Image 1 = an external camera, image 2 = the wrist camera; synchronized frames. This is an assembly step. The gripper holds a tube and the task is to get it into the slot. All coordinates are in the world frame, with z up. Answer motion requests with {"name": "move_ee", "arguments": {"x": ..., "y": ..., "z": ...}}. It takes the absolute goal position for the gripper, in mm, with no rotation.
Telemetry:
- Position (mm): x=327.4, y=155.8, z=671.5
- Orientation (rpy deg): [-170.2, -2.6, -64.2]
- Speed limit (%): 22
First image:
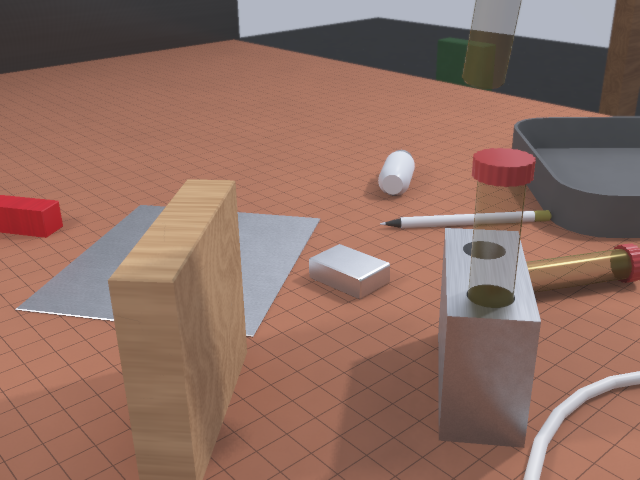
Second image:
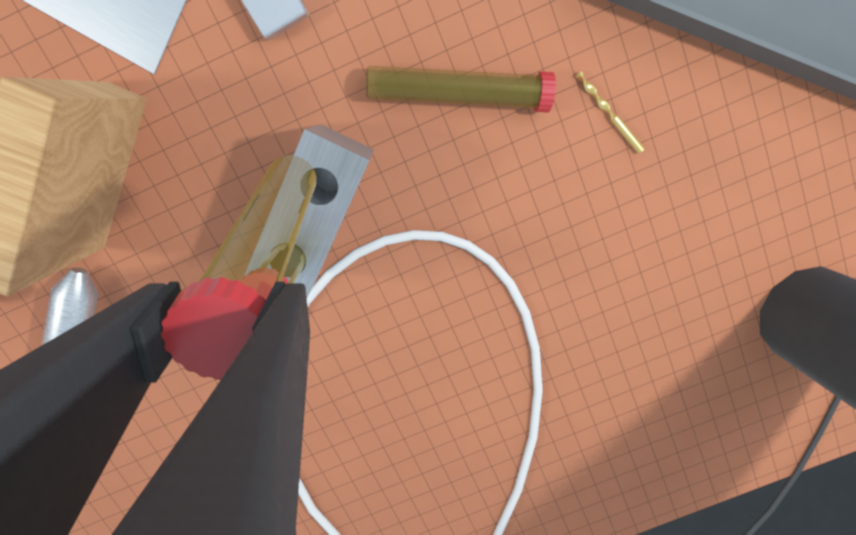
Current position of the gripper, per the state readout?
x=327.4, y=155.8, z=671.5
